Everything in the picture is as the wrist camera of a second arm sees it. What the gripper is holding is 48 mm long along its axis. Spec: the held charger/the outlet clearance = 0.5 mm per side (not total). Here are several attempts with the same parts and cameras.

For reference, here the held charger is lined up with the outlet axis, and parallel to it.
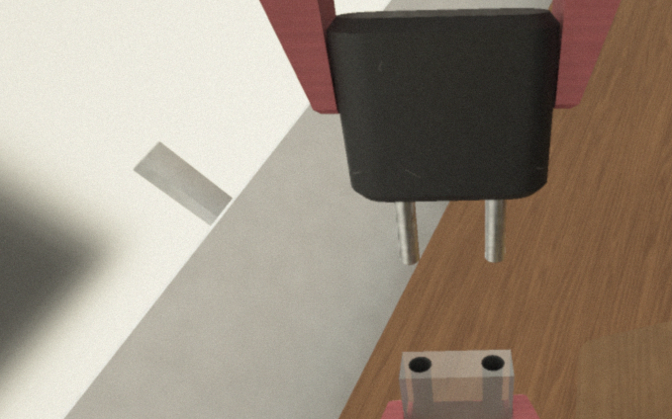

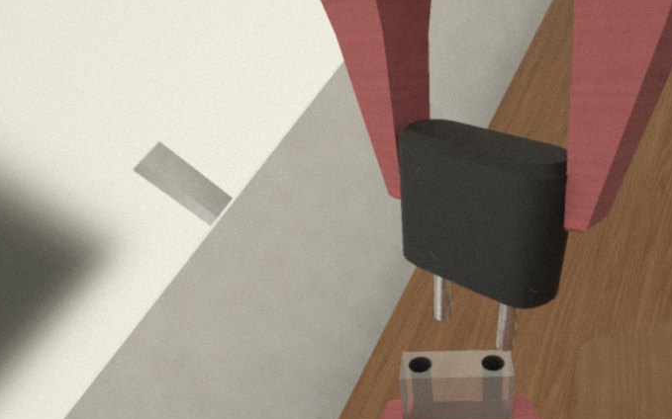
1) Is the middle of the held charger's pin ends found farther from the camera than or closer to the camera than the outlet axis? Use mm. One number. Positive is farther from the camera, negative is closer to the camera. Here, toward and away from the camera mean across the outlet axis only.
0.8
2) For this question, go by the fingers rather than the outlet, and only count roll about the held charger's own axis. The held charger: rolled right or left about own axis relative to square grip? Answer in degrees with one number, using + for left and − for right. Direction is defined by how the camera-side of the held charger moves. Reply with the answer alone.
0

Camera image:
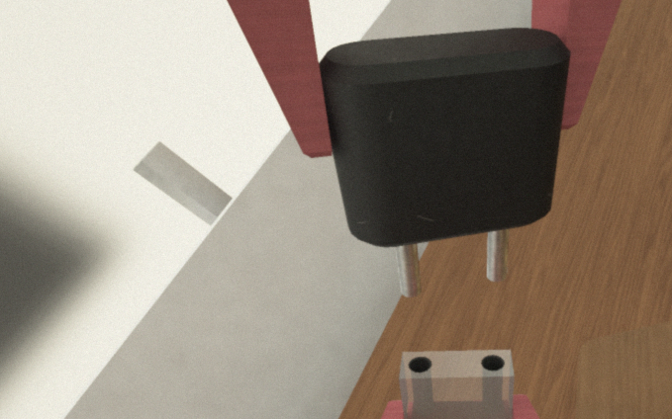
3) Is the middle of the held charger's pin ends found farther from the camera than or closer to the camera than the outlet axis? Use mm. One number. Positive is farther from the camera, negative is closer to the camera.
-5.7
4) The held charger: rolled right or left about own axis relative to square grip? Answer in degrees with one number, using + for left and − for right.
7

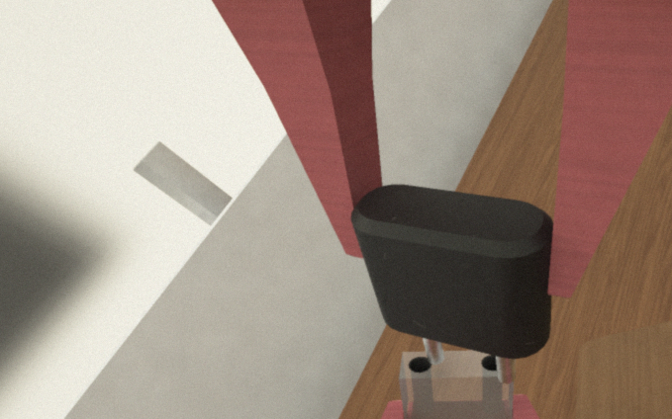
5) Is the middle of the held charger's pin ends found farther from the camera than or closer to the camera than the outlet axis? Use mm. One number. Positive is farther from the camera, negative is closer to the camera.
-4.1
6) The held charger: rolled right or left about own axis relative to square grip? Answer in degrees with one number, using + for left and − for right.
1

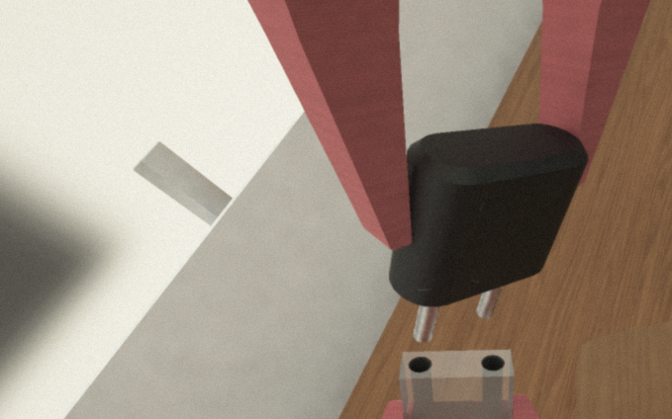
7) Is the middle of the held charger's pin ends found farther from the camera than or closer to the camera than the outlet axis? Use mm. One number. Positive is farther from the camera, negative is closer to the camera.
-0.1
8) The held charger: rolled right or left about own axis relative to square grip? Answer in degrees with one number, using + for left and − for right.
0

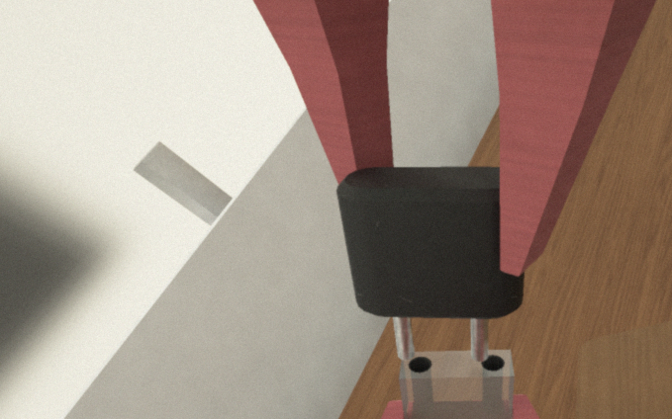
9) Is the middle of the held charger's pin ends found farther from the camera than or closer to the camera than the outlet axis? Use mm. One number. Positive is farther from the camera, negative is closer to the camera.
0.2
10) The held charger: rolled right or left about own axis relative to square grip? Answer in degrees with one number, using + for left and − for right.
-30

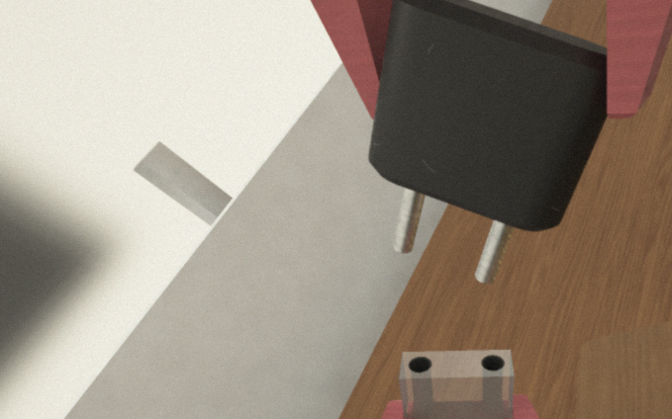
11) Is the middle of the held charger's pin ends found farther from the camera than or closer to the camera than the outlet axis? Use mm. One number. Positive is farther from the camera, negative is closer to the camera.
-3.6
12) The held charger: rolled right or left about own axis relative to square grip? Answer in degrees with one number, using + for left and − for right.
-16

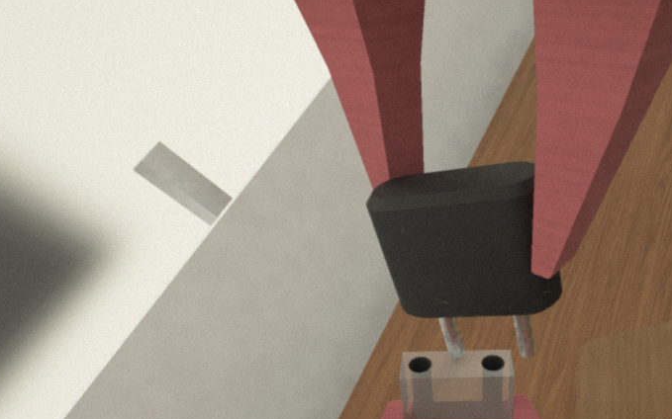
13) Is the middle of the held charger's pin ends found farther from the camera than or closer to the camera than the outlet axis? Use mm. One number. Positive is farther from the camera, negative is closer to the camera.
1.4
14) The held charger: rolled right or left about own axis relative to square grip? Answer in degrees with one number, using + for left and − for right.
-25
